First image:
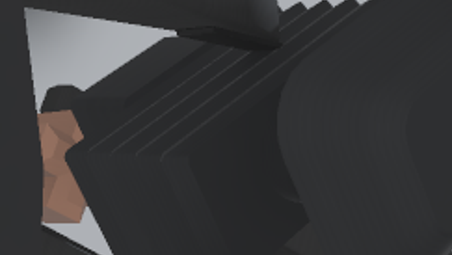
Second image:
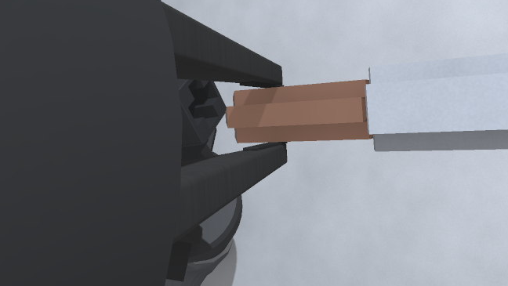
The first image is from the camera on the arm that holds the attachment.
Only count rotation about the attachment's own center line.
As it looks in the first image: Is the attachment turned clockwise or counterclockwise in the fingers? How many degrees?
counterclockwise, 29°
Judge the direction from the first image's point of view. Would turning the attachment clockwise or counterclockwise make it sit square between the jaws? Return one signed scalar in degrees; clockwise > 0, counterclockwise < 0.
29
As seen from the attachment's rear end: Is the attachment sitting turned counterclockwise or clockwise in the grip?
counterclockwise
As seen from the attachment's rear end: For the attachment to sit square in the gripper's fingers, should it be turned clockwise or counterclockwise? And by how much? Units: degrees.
clockwise, 29°
